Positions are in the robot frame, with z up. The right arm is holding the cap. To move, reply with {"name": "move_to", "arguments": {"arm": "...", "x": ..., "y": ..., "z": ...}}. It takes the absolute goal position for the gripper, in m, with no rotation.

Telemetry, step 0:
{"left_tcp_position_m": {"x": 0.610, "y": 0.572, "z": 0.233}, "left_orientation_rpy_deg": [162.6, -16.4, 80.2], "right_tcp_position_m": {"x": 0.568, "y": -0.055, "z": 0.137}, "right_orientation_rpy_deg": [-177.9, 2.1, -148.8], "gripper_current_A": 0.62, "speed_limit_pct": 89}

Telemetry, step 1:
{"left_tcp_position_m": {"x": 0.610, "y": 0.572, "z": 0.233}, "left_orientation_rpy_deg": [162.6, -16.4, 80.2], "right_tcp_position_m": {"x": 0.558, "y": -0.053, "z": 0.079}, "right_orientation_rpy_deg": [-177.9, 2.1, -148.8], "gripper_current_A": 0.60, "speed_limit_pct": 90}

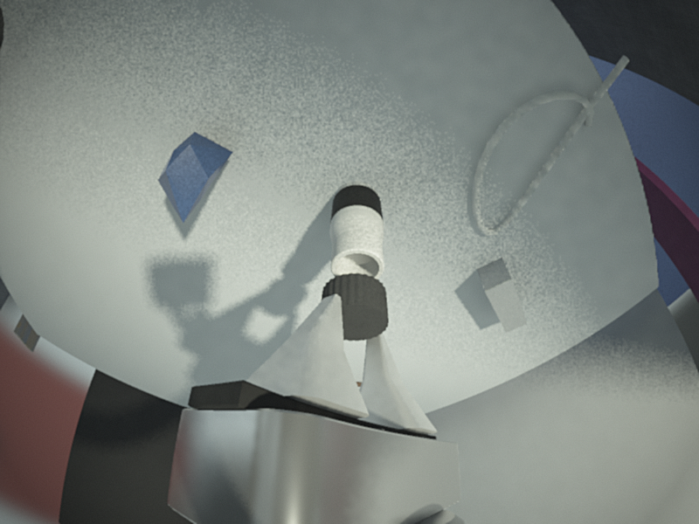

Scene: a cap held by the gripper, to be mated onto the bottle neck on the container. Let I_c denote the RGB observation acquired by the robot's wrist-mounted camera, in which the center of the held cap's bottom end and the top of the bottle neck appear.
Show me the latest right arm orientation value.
[-177.9, 2.1, -148.8]
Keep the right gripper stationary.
{"name": "move_to", "arguments": {"arm": "right", "x": 0.558, "y": -0.053, "z": 0.079}}
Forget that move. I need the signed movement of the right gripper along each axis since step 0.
{"x": -0.010, "y": 0.002, "z": -0.058}
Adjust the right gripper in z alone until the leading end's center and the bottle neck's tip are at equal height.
{"name": "move_to", "arguments": {"arm": "right", "x": 0.558, "y": -0.053, "z": 0.069}}
